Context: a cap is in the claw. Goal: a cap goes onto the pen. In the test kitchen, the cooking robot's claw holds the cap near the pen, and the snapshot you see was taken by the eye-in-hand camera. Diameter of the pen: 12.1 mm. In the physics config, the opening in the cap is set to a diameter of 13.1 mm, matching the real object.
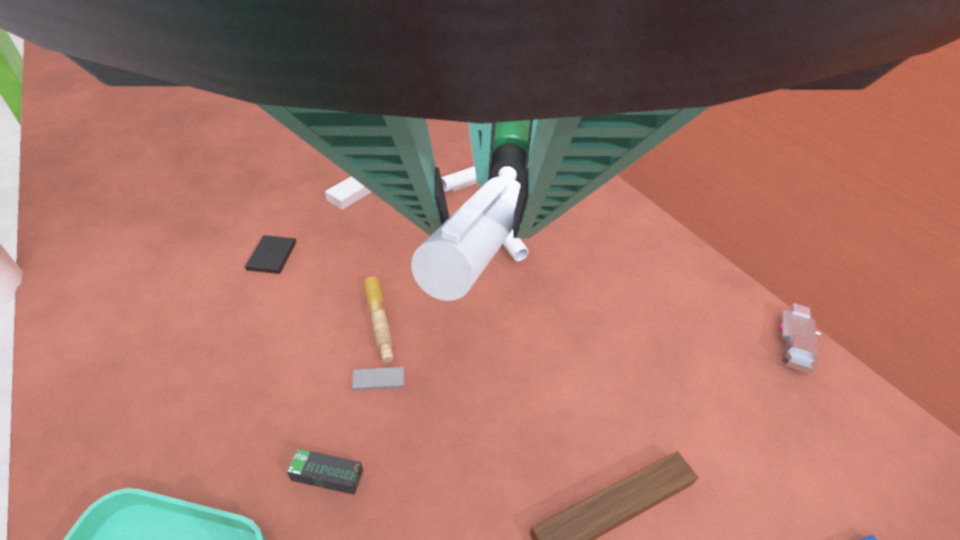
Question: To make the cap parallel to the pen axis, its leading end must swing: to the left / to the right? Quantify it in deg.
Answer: Left, 14°

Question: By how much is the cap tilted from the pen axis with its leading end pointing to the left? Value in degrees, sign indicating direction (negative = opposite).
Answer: -14

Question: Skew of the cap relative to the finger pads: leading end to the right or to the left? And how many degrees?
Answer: Right, 19°

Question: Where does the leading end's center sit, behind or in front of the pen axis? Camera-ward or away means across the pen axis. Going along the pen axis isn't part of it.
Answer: In front

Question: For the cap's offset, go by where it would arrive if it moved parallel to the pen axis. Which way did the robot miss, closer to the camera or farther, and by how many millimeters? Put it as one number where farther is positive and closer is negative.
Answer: -2 mm

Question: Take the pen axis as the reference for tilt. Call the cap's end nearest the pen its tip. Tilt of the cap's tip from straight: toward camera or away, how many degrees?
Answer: Away, 13°
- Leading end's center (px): (503, 200)
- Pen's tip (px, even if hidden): (505, 186)
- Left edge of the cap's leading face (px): (480, 195)
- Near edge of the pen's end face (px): (506, 182)
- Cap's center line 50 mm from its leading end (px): (441, 271)
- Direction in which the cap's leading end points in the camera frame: [0.33, -0.45, 0.83]

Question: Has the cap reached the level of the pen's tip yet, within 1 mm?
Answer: No
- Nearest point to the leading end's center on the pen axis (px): (503, 205)
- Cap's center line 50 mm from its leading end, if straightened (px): (488, 319)
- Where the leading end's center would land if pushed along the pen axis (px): (506, 181)
